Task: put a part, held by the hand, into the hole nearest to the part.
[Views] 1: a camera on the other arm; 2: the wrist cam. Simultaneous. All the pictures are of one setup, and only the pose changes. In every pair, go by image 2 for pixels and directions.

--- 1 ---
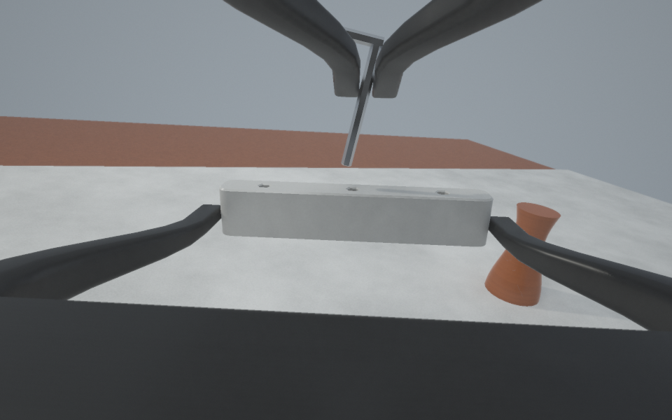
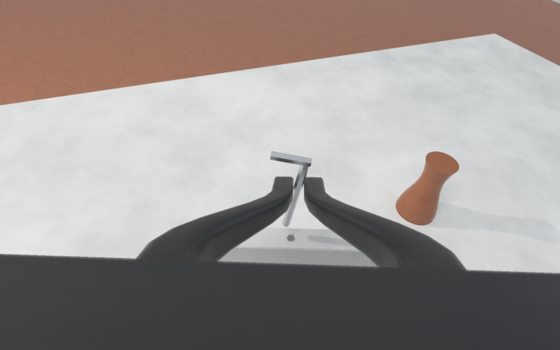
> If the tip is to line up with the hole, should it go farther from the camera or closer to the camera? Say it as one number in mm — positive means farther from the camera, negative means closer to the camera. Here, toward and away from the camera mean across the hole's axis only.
-2.0
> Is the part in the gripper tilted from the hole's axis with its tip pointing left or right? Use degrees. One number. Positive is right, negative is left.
-12
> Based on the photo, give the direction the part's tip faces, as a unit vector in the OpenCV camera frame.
[-0.19, 0.71, 0.68]

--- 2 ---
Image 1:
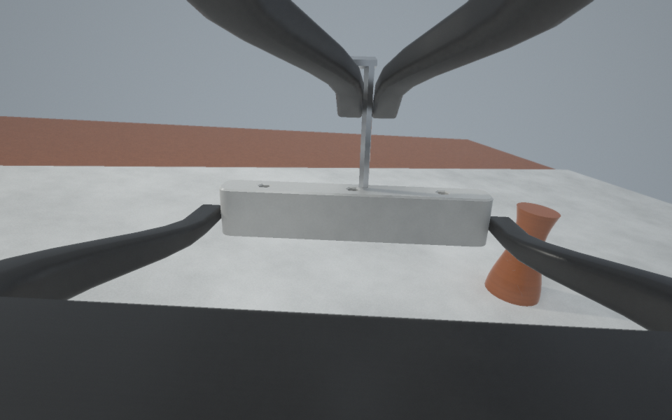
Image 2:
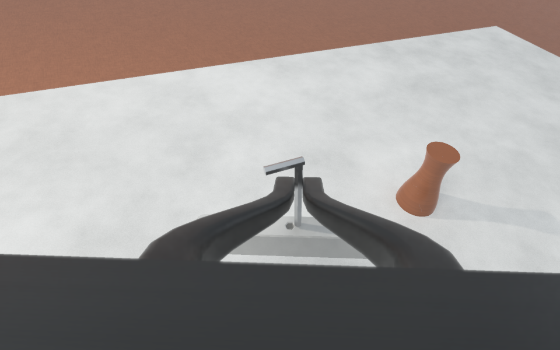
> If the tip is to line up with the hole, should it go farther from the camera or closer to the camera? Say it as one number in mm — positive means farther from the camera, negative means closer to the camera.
-0.2
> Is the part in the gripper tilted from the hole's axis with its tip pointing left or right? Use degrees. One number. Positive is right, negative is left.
0
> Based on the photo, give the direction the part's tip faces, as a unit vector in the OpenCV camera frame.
[0.02, 0.71, 0.70]

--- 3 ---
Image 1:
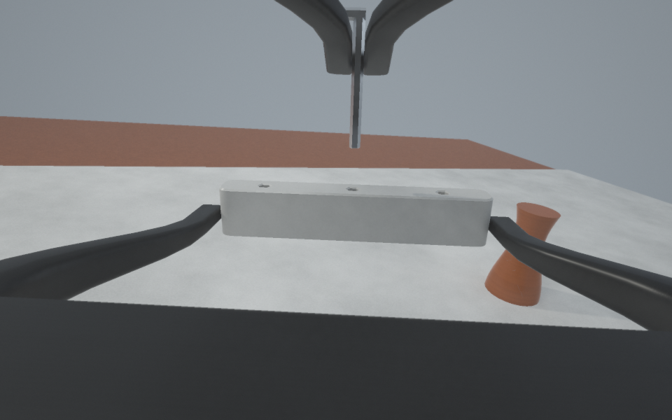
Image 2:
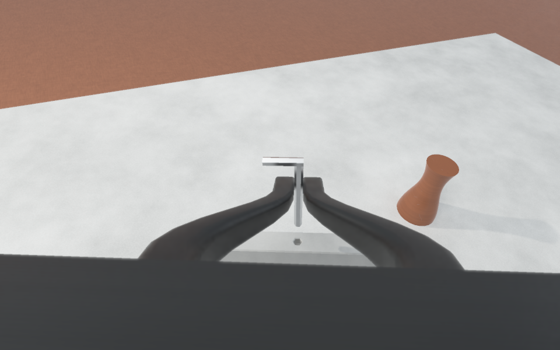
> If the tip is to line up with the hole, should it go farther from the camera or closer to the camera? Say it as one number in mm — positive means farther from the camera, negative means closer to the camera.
+0.1
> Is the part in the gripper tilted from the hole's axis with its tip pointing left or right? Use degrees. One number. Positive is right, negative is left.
0
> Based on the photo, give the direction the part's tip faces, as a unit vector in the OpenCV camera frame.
[0.03, 0.71, 0.71]

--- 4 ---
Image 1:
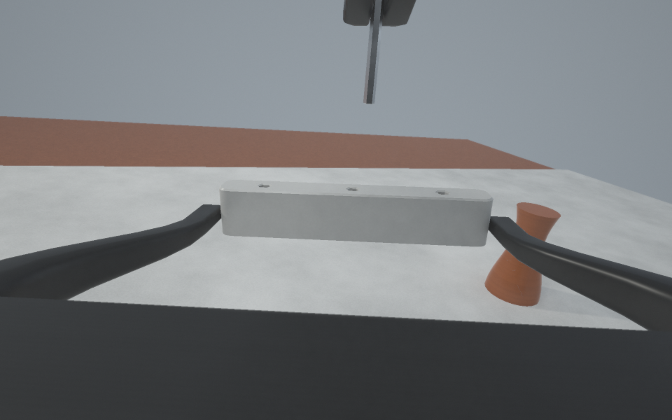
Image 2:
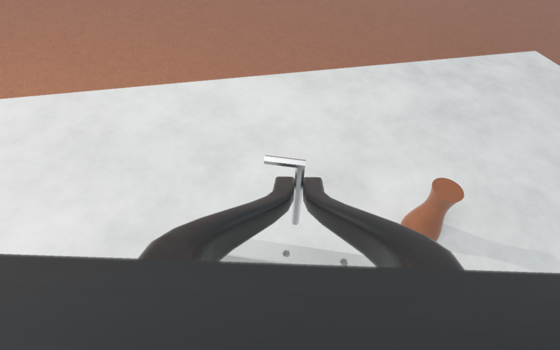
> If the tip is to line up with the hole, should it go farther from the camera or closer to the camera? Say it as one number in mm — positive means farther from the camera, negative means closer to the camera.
+0.6
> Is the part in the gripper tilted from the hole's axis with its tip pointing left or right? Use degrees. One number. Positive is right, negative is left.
-2
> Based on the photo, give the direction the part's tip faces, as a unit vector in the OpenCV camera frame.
[-0.02, 0.67, 0.74]
